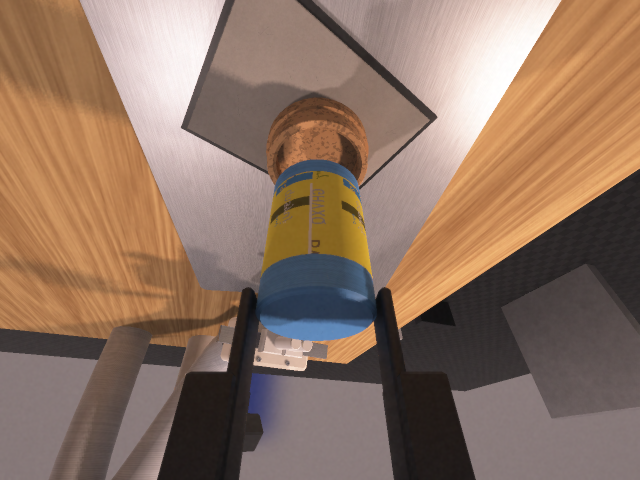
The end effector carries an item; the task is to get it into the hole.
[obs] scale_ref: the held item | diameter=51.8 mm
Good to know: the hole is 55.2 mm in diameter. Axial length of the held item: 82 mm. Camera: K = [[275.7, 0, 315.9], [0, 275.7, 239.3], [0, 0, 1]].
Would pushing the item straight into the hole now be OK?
Yes. It's lined up and straight, so guide it straight in.

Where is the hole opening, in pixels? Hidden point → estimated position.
[317, 168]

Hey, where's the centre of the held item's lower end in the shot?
[316, 193]

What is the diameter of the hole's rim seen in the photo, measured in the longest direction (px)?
83

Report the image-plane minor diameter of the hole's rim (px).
69

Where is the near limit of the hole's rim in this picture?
[317, 129]

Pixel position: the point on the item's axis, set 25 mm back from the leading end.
[316, 223]

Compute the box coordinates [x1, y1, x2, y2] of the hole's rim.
[276, 129, 358, 199]

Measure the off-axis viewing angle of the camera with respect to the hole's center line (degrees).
36

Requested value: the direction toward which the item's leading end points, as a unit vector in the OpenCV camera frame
[0.00, -0.77, 0.64]

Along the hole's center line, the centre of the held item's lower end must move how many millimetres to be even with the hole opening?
24 mm

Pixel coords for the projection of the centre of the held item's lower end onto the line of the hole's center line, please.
[317, 192]

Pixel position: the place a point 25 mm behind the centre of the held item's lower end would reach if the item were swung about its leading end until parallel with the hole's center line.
[316, 223]

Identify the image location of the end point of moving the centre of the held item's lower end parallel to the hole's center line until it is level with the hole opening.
[316, 170]

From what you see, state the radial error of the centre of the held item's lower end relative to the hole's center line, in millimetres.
1
